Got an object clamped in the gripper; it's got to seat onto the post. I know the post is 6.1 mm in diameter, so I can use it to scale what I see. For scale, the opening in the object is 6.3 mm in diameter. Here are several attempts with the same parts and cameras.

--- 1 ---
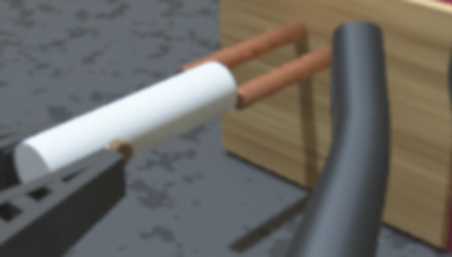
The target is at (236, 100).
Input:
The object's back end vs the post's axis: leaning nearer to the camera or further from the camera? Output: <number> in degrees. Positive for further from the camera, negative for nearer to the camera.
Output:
0

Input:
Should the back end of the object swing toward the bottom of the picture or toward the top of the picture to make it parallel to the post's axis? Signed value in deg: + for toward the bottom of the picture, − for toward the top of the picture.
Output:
0

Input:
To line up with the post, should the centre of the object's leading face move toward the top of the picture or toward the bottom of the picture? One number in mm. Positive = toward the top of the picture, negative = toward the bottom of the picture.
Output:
-4.9

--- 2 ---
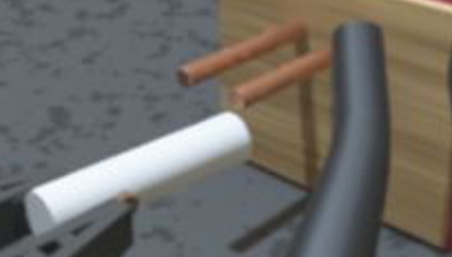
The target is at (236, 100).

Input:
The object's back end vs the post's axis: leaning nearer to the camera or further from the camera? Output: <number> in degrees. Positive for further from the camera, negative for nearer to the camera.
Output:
+4

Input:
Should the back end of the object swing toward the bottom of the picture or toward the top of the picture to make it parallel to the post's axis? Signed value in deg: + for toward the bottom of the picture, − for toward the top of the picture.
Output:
+4

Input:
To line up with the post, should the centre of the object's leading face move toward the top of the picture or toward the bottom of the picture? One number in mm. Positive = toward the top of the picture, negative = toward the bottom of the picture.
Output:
+8.5

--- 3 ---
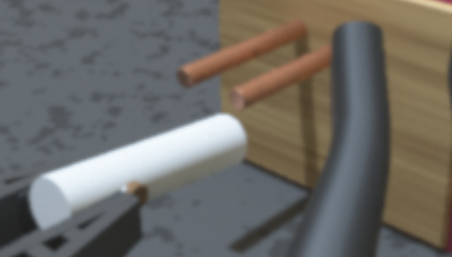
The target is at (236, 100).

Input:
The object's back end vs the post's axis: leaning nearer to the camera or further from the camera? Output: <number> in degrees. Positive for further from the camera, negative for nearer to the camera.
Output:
-6

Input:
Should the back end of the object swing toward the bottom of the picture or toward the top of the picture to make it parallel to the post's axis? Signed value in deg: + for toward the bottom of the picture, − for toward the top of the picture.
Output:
+5

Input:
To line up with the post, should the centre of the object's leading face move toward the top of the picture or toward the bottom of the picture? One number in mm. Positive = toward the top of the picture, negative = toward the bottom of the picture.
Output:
+8.2

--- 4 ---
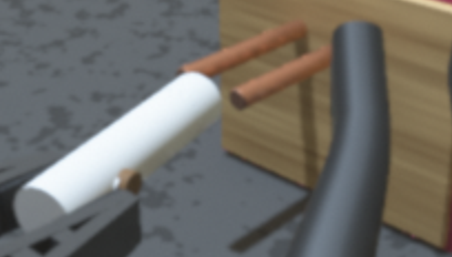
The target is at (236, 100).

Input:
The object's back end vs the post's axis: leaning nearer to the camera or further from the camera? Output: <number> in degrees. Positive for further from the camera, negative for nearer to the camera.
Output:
-12

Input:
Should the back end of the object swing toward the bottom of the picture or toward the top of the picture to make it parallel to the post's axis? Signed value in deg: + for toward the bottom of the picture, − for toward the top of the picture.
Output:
-8

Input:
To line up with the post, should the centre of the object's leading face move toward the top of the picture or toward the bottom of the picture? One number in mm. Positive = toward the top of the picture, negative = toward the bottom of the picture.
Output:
-4.3

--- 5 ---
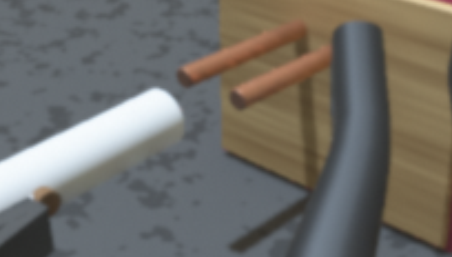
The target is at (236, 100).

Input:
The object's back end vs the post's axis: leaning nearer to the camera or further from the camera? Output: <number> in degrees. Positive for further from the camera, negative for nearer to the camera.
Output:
+1

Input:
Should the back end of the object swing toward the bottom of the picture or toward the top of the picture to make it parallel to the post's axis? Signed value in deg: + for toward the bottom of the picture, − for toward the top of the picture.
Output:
-2

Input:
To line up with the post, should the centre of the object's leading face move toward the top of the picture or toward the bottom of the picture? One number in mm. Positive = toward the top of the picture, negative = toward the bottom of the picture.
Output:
-3.9

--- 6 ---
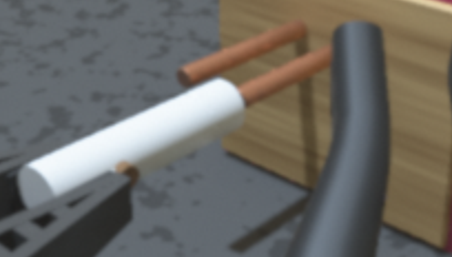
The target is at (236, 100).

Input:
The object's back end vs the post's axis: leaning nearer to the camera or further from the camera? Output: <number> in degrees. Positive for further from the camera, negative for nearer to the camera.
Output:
0

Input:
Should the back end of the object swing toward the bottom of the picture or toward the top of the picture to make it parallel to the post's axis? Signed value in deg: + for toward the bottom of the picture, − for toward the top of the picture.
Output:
0

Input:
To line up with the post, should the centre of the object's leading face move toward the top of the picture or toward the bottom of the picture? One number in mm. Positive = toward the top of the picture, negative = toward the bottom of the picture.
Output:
0.0

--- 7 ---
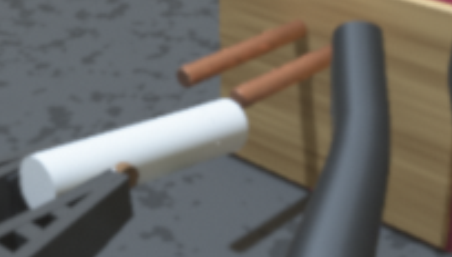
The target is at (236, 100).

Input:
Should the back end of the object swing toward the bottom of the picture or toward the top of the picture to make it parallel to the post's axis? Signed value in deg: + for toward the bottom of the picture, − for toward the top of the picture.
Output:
+7

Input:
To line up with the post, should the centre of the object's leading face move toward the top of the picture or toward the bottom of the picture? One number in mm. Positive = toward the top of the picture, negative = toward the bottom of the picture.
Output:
+5.0

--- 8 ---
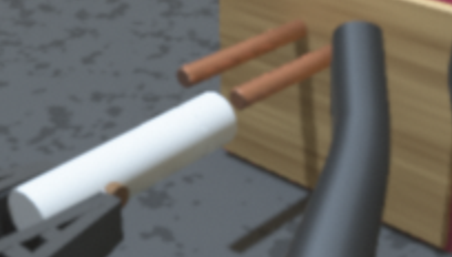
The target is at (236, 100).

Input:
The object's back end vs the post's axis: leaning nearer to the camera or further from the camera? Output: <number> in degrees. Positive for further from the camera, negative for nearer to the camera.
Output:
+1

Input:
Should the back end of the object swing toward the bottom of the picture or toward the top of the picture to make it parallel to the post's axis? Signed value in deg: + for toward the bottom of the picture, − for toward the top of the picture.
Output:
-2

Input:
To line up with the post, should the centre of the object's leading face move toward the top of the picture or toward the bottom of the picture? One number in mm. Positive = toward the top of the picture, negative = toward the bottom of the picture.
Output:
+1.9
